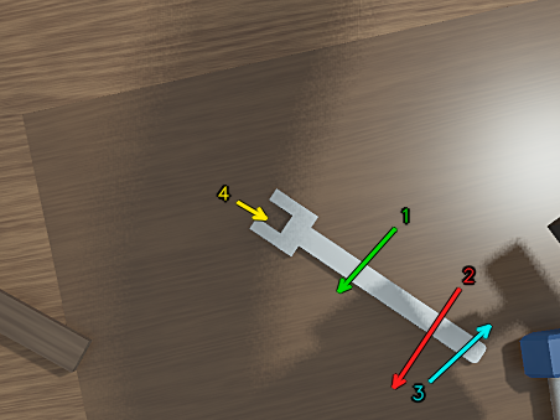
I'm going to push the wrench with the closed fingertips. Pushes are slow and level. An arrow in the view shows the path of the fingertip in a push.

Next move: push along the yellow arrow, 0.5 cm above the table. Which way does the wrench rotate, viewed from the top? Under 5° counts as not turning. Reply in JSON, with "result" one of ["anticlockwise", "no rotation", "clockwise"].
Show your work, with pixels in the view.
The push goes from (238, 202) to (265, 218).
In the view, it goes mostly right.
The center of mass is at (361, 275).
The push's line passes through the center of mass.
Pushing right, through the center of mass, slides it with almost no turn.
Answer: {"result": "no rotation"}
